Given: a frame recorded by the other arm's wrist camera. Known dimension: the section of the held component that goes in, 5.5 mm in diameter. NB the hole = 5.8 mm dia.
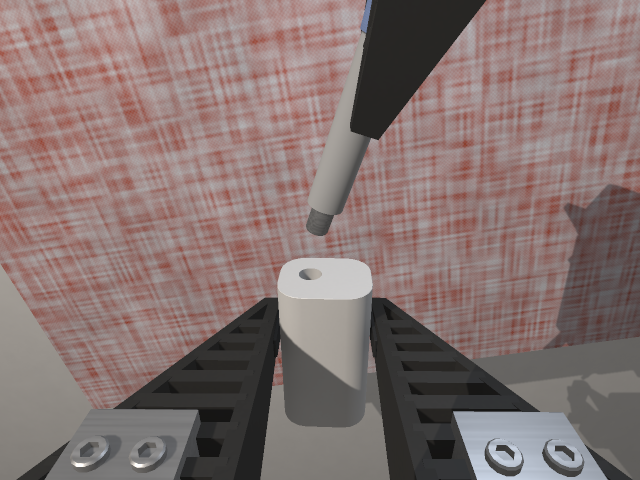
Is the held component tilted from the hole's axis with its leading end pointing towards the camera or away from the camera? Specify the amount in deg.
11° away

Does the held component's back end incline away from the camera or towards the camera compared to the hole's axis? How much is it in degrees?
11° towards

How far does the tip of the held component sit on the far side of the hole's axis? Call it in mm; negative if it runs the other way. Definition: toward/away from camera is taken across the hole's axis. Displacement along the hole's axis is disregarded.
-0.1

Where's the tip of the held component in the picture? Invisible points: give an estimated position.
(316, 229)

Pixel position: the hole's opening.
(310, 274)

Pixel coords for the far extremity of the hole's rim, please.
(310, 268)

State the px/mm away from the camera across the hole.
2.0

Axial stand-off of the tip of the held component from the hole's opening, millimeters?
12.4 mm

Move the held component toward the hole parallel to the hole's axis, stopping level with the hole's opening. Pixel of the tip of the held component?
(317, 274)

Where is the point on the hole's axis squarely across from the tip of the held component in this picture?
(309, 229)

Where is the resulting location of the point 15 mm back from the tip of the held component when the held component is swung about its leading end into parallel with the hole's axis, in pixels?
(316, 167)
